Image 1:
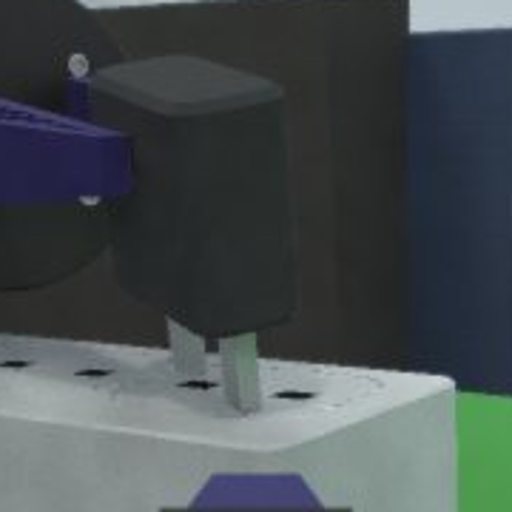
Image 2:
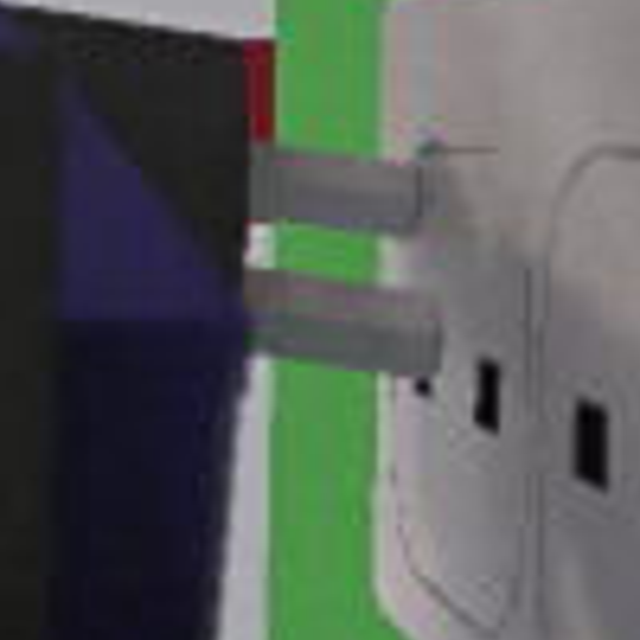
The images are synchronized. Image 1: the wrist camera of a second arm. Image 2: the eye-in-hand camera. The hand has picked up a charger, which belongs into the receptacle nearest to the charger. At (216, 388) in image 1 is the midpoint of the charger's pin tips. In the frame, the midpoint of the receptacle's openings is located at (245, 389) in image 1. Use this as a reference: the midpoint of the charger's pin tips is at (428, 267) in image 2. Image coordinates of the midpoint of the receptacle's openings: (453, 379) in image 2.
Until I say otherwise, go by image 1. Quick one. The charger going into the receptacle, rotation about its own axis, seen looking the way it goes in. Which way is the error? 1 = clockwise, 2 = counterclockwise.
1
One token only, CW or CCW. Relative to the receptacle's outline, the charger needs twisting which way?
CCW
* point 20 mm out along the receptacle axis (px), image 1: (239, 277)
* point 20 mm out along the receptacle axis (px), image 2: (204, 381)
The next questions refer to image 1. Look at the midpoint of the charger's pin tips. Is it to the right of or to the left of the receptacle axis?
left
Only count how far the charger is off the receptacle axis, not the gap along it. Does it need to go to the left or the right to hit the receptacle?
right
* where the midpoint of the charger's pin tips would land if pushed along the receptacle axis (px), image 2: (453, 267)
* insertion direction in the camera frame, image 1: [0.06, 0.94, 0.35]
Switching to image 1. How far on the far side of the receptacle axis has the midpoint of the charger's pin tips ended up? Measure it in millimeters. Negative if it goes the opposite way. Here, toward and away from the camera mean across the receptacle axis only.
-7
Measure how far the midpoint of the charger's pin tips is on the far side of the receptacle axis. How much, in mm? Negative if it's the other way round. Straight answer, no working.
-7
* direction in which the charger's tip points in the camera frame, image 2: [0.99, 0.15, -0.06]
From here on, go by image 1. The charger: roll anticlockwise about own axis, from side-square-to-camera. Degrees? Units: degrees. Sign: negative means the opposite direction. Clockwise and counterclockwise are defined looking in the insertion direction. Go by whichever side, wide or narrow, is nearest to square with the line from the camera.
+23
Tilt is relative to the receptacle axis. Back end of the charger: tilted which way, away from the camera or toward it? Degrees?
Toward the camera, 9°
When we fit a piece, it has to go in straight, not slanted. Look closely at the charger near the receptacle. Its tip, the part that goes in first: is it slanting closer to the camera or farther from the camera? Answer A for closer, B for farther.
B
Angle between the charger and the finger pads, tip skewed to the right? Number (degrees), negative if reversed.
+6
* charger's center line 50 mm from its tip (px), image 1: (183, 97)
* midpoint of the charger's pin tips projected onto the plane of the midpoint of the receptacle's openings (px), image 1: (217, 400)
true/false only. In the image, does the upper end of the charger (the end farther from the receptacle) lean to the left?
true
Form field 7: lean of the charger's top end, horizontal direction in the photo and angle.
Left, 3°
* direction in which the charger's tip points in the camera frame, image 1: [0.09, 0.87, 0.49]
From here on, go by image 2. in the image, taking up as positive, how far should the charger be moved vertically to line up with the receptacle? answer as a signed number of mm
-9 mm
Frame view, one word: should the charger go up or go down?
down
